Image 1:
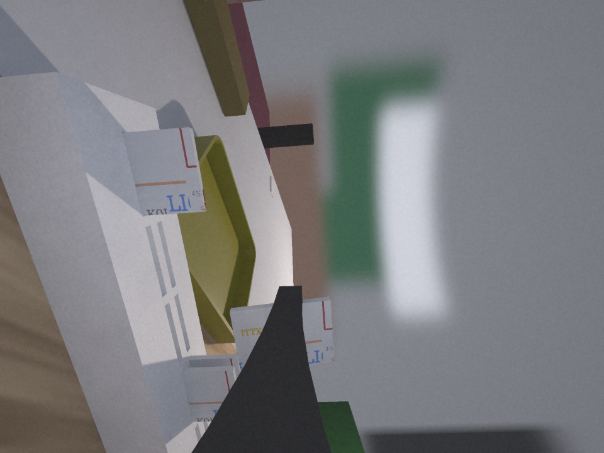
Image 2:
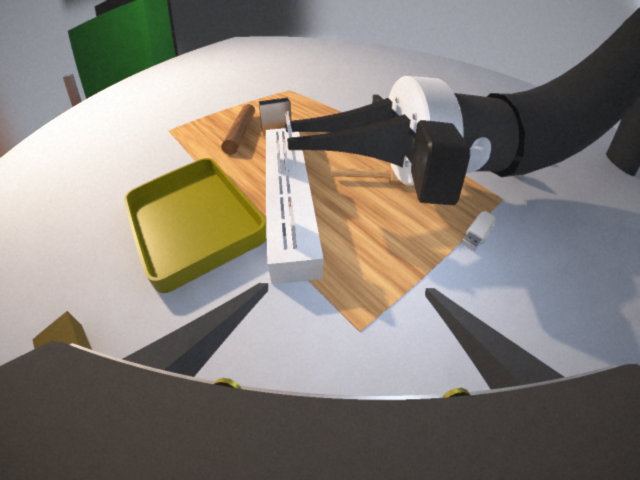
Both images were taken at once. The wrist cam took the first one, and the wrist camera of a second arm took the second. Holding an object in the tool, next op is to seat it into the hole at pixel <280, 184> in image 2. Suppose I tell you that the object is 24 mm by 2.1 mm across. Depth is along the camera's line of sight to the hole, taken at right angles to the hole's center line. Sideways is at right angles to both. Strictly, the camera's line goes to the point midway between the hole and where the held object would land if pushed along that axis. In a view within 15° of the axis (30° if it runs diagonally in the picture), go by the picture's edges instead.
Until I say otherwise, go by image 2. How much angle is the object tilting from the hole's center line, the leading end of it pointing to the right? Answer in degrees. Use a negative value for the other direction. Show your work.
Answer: Leading end at (294, 157)
30 mm back along its center line: (288, 120)
If it were straight, that would be at (292, 119)
The difference has a component of 4.6 px to the left
At about 1.49 px/mm, that's 4.6 / 1.49 = 3.1 mm
Its back end leans asin(3.1 / 30) = 6° that way, so its leading end points to the right
Answer: 6

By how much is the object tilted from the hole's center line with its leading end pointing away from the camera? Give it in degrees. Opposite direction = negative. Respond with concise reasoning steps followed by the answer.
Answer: If it were straight, the object would be seen about 59° from end-on
It's seen about 59° from end-on
Its back end leans 59 - 59 = 0°
Answer: 0

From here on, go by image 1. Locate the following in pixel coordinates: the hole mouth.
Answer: (182, 323)

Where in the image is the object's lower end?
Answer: (235, 342)

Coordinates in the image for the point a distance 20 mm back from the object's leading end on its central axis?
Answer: (296, 334)

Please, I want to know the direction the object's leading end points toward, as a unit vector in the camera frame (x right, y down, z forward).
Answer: [-0.99, 0.10, -0.06]

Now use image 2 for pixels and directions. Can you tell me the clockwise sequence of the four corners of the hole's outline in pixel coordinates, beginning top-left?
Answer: (278, 176), (281, 175), (282, 194), (279, 194)

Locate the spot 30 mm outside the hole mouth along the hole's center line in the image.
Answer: (277, 151)

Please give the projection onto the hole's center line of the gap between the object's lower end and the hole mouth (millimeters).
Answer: 24.3

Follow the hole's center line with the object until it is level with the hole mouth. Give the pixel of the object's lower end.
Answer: (295, 183)

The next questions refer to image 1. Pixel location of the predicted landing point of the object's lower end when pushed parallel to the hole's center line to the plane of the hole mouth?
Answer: (163, 345)

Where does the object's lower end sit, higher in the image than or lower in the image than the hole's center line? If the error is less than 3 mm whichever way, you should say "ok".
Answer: Lower

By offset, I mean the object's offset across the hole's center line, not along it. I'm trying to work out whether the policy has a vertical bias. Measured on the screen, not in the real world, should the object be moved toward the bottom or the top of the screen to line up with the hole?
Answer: Top

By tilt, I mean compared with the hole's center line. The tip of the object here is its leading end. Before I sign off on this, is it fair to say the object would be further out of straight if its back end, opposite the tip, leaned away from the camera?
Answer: Yes

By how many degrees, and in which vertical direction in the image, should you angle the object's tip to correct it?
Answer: 4° up

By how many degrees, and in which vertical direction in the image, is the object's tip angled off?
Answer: 4° down
